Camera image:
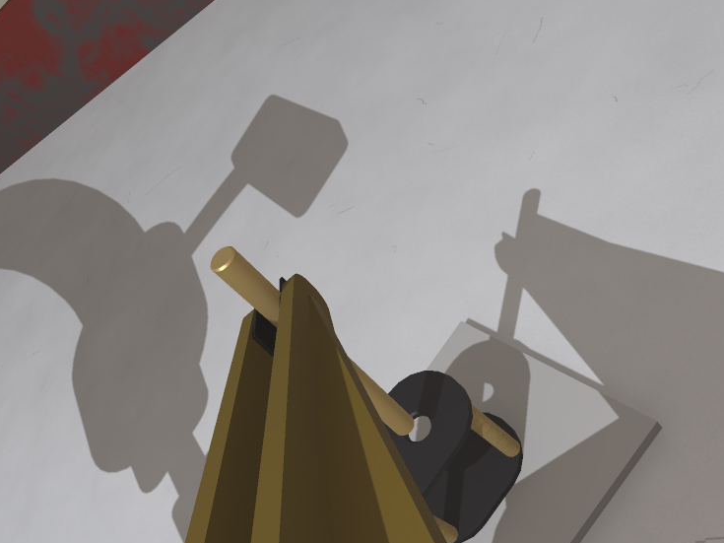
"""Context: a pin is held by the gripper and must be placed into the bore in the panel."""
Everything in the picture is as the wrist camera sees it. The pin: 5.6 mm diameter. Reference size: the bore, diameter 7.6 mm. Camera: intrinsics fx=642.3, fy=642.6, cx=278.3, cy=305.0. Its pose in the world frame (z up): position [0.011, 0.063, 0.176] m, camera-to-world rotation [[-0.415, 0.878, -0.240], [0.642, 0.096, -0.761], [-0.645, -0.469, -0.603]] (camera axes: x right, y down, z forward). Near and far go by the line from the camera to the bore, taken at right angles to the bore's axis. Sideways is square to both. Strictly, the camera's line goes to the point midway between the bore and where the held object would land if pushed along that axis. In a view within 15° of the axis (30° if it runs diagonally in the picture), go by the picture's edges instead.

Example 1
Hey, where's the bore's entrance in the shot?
[416, 426]

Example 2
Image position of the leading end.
[404, 425]

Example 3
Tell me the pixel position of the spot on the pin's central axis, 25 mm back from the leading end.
[354, 379]

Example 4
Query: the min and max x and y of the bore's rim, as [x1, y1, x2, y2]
[404, 413, 429, 440]

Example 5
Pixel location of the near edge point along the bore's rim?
[426, 433]

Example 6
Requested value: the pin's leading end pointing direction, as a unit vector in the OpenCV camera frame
[0.57, 0.53, 0.63]

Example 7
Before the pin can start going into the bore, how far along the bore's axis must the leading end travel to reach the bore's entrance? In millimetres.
9 mm

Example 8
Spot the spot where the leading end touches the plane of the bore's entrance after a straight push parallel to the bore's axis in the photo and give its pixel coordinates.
[423, 438]

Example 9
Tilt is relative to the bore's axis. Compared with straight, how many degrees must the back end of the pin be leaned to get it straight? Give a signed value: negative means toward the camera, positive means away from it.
+2.1°

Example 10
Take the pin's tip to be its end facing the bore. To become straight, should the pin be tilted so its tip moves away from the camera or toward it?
It should be tilted so its tip moves toward the camera.

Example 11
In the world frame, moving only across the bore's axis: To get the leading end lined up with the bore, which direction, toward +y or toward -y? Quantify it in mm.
3 mm -y

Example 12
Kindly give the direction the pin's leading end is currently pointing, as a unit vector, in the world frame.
[0.08, -0.06, -1.00]

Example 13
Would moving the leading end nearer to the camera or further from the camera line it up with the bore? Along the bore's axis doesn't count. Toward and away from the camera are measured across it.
Further

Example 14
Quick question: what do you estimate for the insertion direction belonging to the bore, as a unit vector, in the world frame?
[0.00, 0.00, -1.00]

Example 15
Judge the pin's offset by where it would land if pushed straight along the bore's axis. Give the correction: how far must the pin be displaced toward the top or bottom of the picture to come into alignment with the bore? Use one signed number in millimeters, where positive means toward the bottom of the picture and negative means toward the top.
-1 mm

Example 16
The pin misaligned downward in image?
Yes

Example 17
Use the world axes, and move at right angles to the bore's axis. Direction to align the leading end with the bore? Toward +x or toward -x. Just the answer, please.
-x

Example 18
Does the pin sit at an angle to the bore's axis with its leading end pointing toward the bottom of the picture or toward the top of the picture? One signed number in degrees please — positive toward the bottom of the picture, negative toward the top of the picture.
5.1

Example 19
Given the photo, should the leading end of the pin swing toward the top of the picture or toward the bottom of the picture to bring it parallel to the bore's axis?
Up
